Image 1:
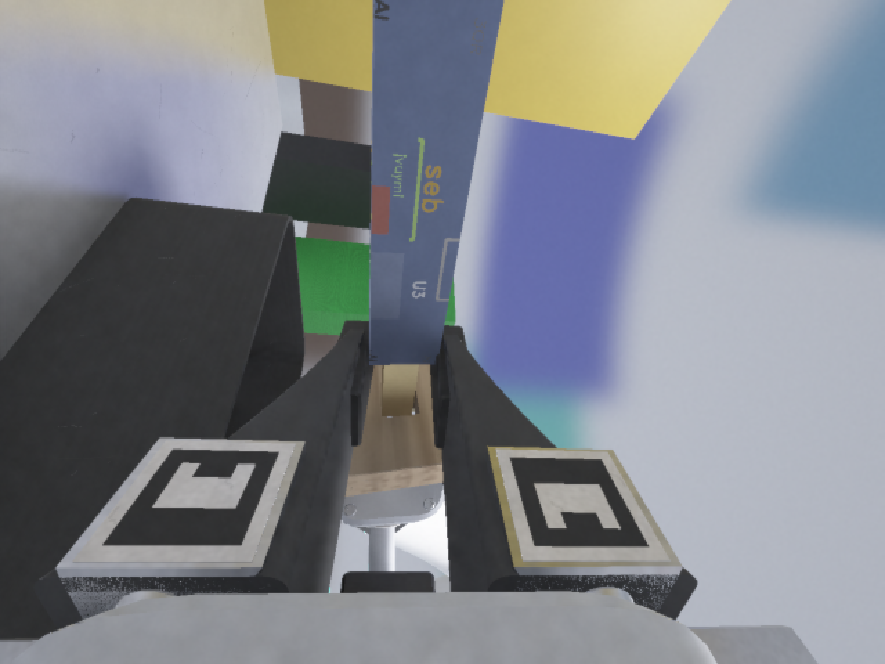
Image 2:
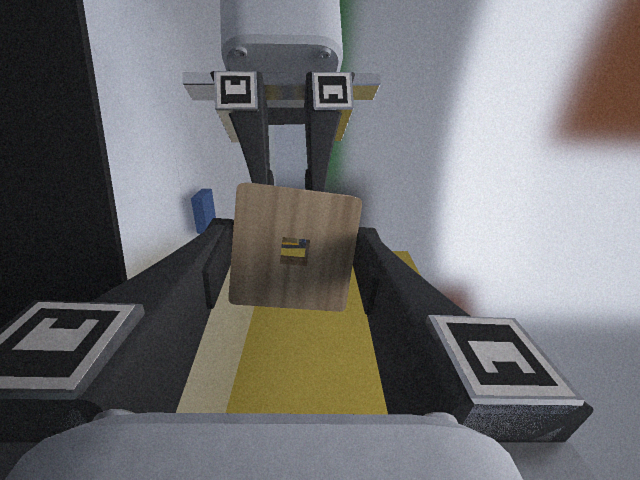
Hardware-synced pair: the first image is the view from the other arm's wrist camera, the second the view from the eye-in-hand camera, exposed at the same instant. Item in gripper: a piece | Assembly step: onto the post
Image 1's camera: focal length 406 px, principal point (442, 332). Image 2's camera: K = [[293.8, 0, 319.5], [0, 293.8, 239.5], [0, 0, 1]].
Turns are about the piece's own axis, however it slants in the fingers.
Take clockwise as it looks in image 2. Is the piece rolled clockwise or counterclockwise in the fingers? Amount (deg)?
Clockwise, 3.3°
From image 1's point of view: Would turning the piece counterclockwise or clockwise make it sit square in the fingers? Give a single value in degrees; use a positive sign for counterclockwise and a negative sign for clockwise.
-3.3
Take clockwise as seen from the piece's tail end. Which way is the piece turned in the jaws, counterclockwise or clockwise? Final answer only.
Clockwise
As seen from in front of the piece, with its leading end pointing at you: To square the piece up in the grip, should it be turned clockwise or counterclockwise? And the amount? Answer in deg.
Clockwise, 3.3°
